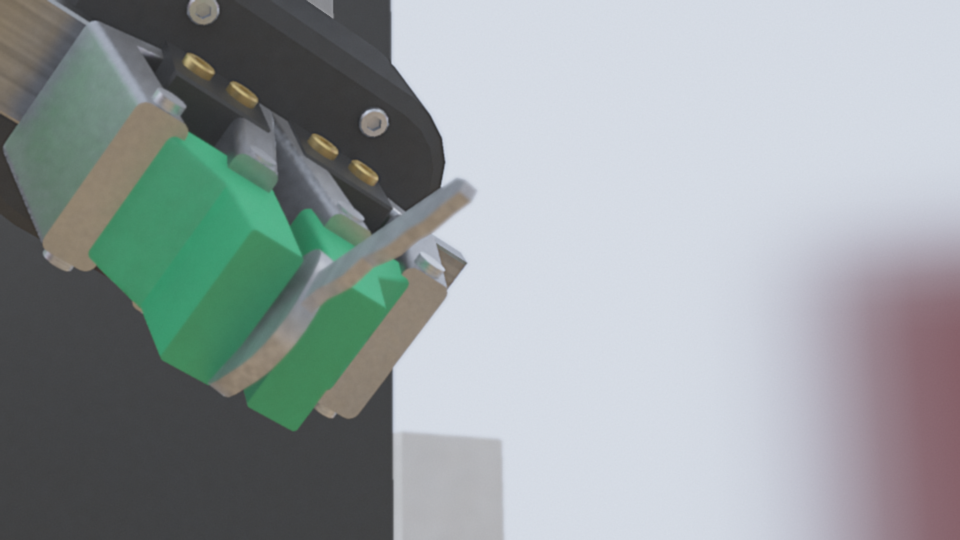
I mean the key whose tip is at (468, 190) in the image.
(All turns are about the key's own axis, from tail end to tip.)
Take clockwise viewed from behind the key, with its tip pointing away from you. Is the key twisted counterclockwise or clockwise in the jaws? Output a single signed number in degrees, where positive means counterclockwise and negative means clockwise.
11

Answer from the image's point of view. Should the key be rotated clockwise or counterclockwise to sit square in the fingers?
Counterclockwise

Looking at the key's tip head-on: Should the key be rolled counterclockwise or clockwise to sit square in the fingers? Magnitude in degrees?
Counterclockwise, 11°

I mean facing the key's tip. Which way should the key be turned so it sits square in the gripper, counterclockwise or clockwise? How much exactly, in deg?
Counterclockwise, 11°

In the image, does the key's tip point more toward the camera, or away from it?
Toward
